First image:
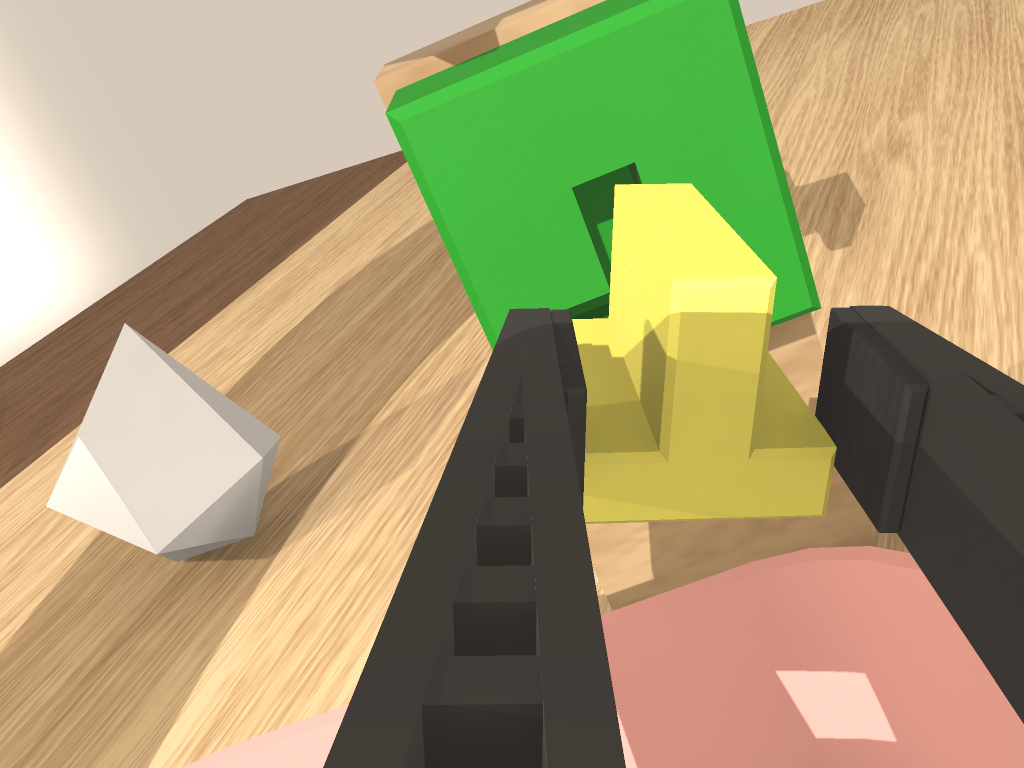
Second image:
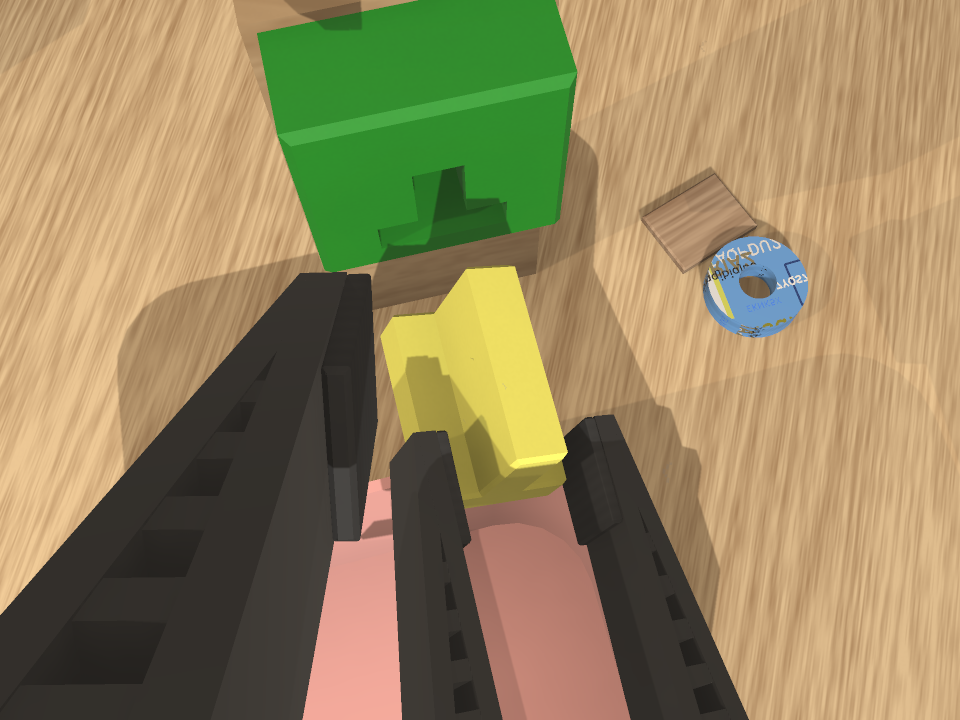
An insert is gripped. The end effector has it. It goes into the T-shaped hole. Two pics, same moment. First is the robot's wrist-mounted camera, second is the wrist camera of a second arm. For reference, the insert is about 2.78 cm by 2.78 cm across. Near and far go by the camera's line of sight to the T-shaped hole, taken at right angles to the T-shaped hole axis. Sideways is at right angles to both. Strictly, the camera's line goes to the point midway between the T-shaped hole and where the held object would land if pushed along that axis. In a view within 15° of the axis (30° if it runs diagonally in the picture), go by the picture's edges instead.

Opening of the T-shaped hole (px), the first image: (631, 254)
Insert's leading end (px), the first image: (645, 281)
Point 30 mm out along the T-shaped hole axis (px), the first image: (665, 324)
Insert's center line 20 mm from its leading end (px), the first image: (675, 337)
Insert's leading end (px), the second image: (464, 297)
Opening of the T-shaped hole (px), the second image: (441, 204)
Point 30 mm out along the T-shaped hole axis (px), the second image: (474, 335)
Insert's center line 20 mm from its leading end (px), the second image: (489, 390)
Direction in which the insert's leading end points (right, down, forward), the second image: [-0.24, -0.91, 0.33]
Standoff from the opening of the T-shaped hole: 23.3 mm
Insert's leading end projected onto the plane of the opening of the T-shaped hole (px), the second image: (438, 195)
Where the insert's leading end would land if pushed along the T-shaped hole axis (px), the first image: (621, 232)
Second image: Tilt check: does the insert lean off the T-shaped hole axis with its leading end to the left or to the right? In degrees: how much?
0.6° left
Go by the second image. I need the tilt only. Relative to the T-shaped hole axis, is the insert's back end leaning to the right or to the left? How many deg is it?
0.6° right
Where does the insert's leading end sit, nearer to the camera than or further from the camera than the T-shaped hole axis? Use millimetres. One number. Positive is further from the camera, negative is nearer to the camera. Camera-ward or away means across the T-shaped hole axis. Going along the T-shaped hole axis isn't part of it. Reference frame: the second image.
-4.2
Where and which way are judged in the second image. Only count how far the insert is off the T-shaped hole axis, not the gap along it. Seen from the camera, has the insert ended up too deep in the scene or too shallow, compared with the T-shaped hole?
Too shallow
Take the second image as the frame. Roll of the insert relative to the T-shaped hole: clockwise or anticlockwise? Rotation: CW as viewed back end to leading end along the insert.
Clockwise
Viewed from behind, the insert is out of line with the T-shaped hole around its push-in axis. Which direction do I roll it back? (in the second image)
Counterclockwise
